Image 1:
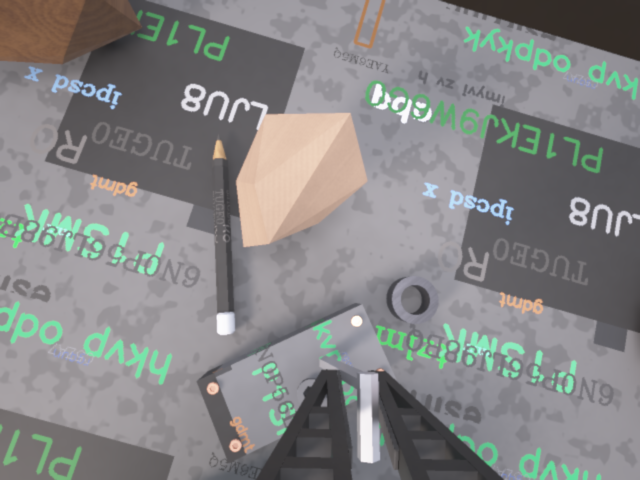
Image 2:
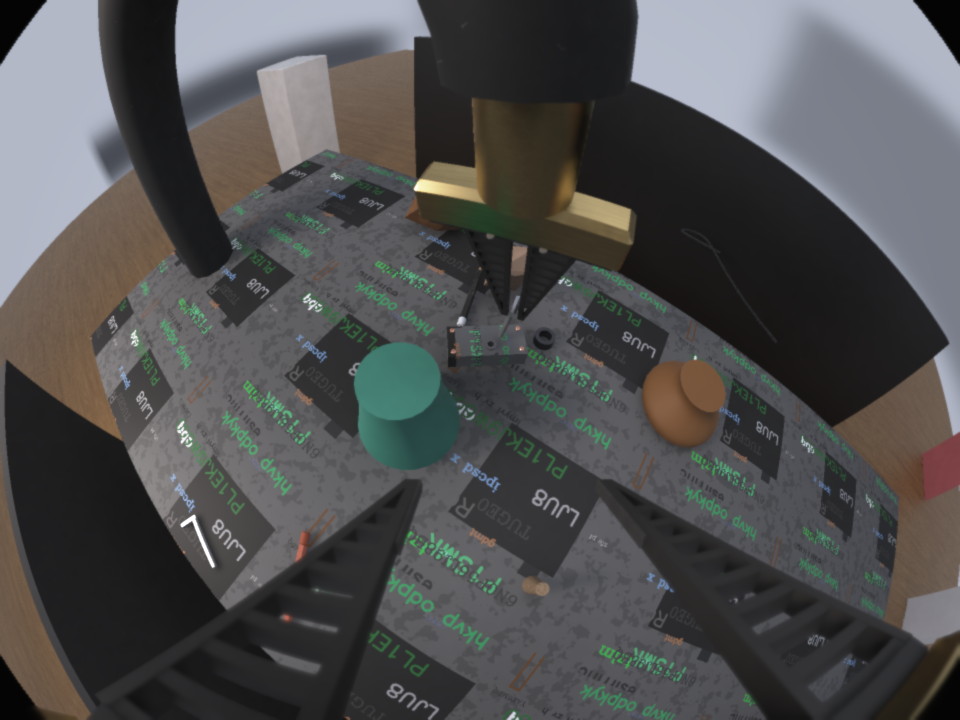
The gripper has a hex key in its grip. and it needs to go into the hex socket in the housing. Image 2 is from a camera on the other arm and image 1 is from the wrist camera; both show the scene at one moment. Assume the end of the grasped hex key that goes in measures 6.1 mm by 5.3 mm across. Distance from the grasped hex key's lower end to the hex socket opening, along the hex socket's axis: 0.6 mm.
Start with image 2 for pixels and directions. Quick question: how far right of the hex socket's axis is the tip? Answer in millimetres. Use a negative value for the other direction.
7.6

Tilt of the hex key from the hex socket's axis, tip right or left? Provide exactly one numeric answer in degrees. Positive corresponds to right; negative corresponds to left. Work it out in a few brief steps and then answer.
Tip at [500, 335]
50 mm back along its center line: [516, 302]
If it were straight, that would be at [507, 302]
The difference has a component of 8.9 px right
At about 1.14 px/mm, that's 8.9 / 1.14 = 7.8 mm
Its tail end leans asin(7.8 / 50) = 9° that way, so its tip points left
Answer: -9

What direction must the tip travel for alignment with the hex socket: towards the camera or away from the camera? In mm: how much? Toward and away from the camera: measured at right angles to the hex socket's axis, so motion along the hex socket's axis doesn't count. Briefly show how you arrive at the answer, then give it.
Image 2: tip at [500, 335], hex socket at [490, 343]
Image 1: tip at [325, 362], hex socket at [311, 394]
Let g be the gap along the axis, d the offset away from image 2's camera, and s the offset to the right in image 2
s ≈ 7.6 mm
In image 2 it looks 10.0 mm out along the axis: 0.56 g + 0.83 d - 0.02 s = 10.0
In image 1 it looks -11.3 mm out along the axis: 0.26 g - 0.96 d = -11.3
Solving: g = 0.5 mm, d = 11.9 mm
Answer: 11.9 mm towards

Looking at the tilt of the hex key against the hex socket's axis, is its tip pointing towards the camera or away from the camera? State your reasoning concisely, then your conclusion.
If it were straight, the hex key would be seen about 36° from end-on
It's seen about 40° from end-on
Its tail end leans 40 - 36 = 4° away from the camera, so its tip points towards the camera
Answer: towards
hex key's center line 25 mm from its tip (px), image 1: [340, 370]
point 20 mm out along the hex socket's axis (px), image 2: [493, 332]
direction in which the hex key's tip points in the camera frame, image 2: [-0.24, 0.52, 0.82]
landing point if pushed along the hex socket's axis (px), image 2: [500, 335]
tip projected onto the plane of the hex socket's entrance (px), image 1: [325, 362]
